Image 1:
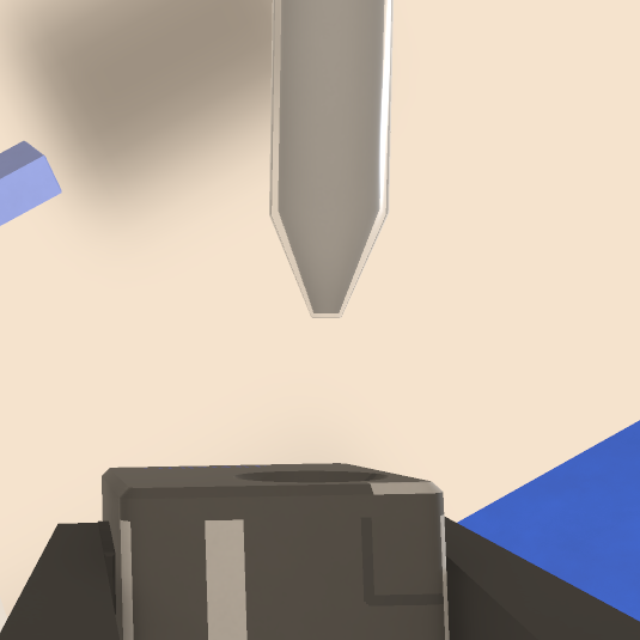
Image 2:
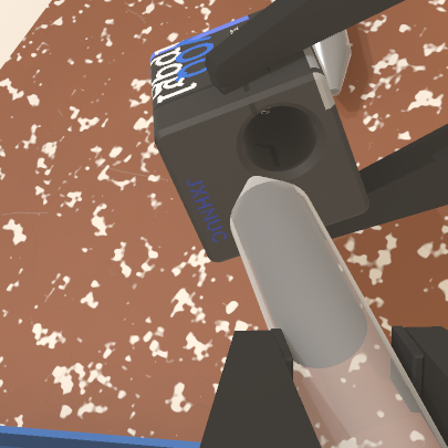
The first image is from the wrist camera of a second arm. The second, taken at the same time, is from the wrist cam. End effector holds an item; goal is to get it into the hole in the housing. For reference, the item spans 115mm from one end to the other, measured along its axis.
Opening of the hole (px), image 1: [309, 476]
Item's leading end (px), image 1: [326, 317]
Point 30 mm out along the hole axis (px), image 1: [303, 292]
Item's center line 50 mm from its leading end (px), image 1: [331, 23]
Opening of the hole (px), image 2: [280, 142]
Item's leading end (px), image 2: [255, 184]
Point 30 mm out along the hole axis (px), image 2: [297, 199]
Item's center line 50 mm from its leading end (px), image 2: [306, 293]
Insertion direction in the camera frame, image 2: [0.00, -0.50, 0.87]
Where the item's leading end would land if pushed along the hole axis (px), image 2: [244, 135]
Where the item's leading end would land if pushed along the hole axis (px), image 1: [331, 471]
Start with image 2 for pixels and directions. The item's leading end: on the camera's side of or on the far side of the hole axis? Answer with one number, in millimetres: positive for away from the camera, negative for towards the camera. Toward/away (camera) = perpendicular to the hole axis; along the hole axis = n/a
-4.9
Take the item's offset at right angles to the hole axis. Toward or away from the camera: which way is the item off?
Toward the camera
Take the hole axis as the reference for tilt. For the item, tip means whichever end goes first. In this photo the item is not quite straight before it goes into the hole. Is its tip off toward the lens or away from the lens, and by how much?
Away from the lens, 2°
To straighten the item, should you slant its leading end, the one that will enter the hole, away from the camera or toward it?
toward
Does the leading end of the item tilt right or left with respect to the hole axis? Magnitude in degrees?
Left, 6 degrees
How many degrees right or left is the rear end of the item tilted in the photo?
6° right.
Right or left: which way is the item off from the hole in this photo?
It's off to the left.
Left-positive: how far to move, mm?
-9.1 mm
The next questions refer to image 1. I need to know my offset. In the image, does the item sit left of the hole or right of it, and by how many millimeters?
Right of it, 3.5 mm
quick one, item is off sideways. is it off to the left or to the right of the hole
to the right
